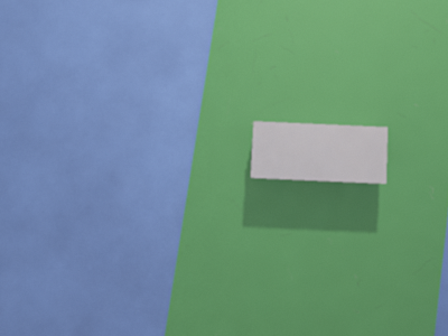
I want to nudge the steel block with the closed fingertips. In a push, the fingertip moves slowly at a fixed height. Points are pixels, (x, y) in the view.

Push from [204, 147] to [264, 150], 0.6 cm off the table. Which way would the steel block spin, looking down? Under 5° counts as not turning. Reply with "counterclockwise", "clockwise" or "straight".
straight
